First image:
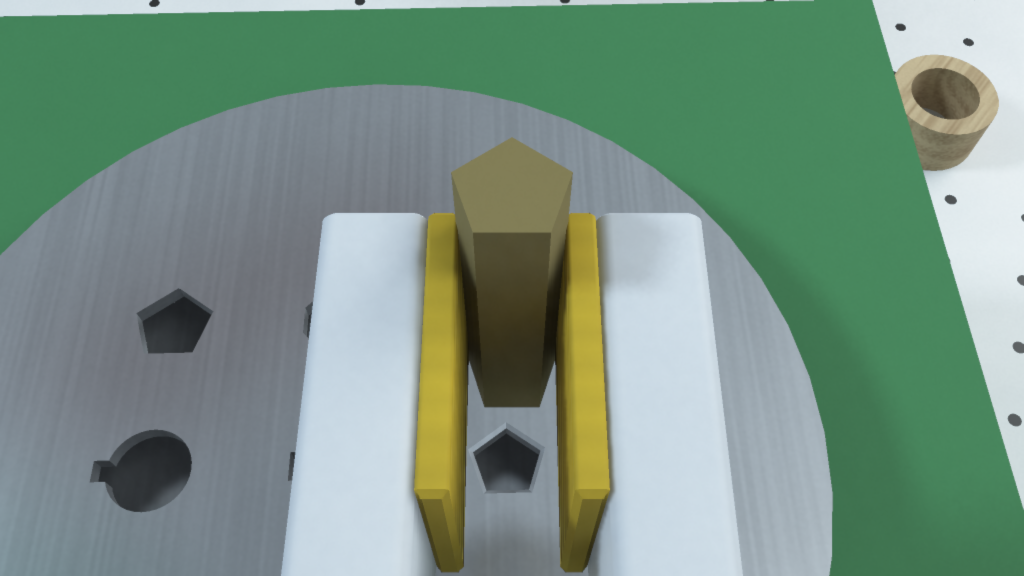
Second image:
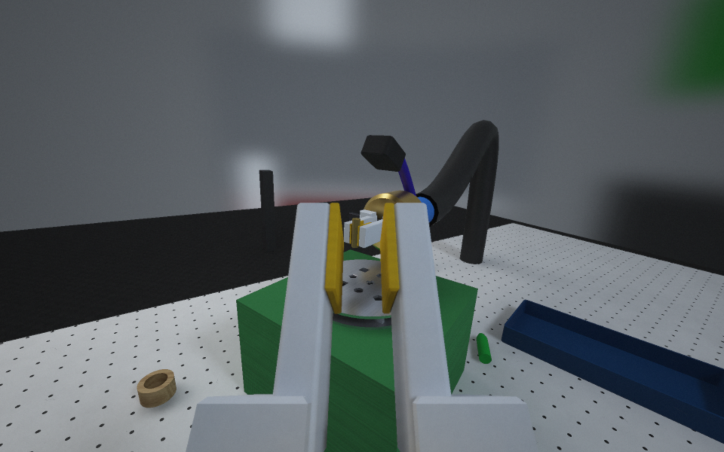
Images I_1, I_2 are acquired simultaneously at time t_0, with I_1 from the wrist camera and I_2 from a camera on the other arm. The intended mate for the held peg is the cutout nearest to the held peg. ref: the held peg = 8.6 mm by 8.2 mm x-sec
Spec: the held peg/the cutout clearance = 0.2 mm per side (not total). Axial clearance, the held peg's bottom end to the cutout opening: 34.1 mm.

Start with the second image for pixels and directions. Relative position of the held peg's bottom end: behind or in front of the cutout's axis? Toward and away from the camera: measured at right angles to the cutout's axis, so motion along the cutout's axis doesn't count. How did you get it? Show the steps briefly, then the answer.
The second image: tip at [355, 246], cutout at [353, 276]
The first image: tip at [511, 373], cutout at [507, 460]
Let g be the gap along the axis, d the offset away from the second image's camera, and s the offset to the right in the second image
s ≈ 1.1 mm
In the second image it looks 31.7 mm out along the axis: 0.9 g + 0.44 d = 31.7
In the first image it looks 8.5 mm out along the axis: 0.33 g - 0.76 d - 0.56 s = 8.5
Solving: g = 33.9 mm, d = 2.7 mm
Answer: behind
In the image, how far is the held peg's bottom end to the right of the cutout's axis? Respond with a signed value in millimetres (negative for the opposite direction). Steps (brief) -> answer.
Tip at [355, 246], cutout at [353, 276]
Gap along the axis ≈ 34.1 mm
Pushed straight in, it lands at [354, 275]
Its miss has a component of 1.0 px to the right
Scale that way ≈ 0.9 px/mm
Offset = 1.0 / 0.9 = 1.1 mm
Answer: 1.1
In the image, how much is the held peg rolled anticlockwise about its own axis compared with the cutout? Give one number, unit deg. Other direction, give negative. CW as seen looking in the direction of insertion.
-2
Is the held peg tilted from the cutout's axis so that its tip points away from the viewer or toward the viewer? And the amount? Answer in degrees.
0°
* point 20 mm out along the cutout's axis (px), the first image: [506, 402]
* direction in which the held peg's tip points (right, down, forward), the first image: [0.00, 0.49, 0.87]
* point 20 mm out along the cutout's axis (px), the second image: [353, 259]
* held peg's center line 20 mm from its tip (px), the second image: [355, 229]
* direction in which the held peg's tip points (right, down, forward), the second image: [-0.04, 0.96, 0.28]
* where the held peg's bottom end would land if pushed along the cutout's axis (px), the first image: [511, 480]
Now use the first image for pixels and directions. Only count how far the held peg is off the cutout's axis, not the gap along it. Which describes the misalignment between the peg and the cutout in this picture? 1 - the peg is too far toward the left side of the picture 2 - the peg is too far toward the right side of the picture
2
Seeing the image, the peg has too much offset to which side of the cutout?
The right
